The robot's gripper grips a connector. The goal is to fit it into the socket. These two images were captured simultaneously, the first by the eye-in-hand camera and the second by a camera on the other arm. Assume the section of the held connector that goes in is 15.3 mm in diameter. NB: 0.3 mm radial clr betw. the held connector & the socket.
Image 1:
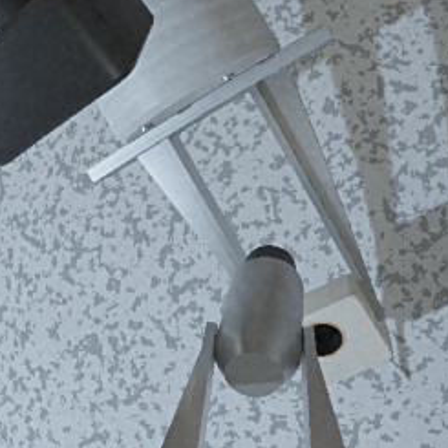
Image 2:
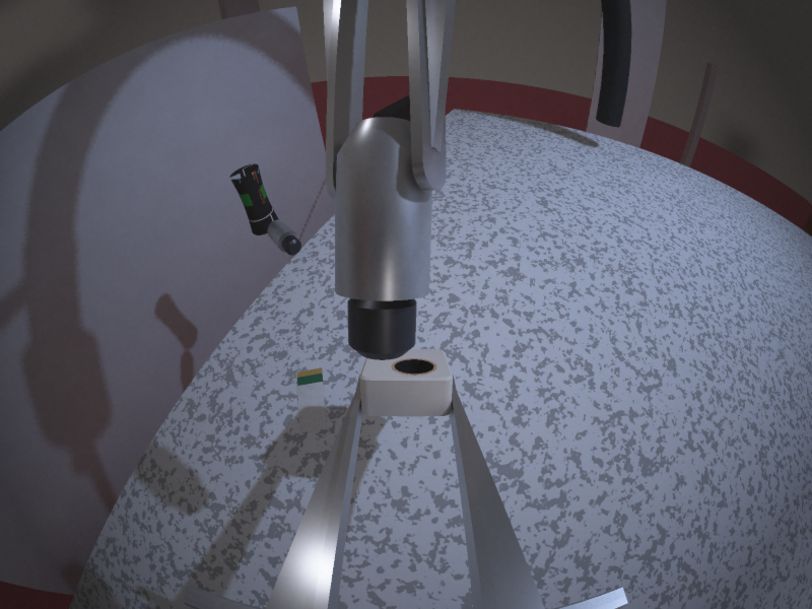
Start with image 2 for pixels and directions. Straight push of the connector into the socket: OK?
No. Shift the connector 9.4 mm right and 49.8 mm to the far side. Then guide it straight in.
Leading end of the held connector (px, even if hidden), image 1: (270, 264)
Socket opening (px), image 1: (321, 340)
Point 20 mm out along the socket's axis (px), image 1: (323, 375)
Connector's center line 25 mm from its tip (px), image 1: (263, 312)
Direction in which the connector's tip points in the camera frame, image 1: [0.10, -0.40, 0.91]
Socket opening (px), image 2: (414, 366)
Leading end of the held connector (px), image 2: (381, 351)
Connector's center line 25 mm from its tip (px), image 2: (382, 240)
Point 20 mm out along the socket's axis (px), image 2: (414, 317)
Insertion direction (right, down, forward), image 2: [0.00, 0.98, 0.18]
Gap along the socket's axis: 23.5 mm
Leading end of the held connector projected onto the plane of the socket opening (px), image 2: (384, 436)
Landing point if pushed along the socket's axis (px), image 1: (273, 227)
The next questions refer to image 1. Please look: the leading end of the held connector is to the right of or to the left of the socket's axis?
Left
